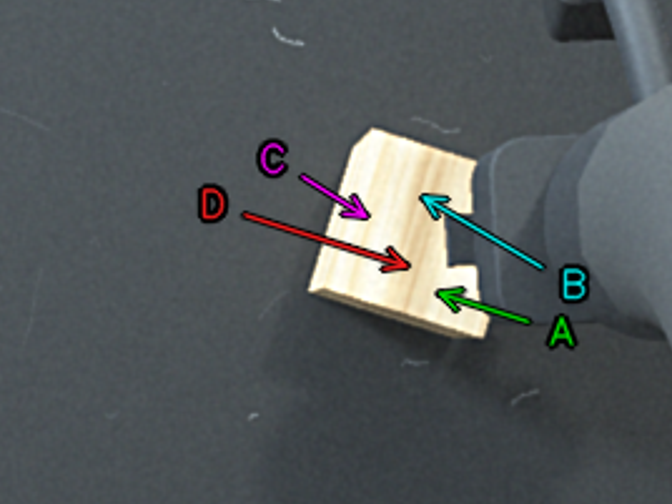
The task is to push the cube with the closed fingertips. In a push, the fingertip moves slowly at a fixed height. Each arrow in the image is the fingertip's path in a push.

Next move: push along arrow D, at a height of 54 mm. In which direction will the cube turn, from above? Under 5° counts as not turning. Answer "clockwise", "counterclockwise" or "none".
counterclockwise
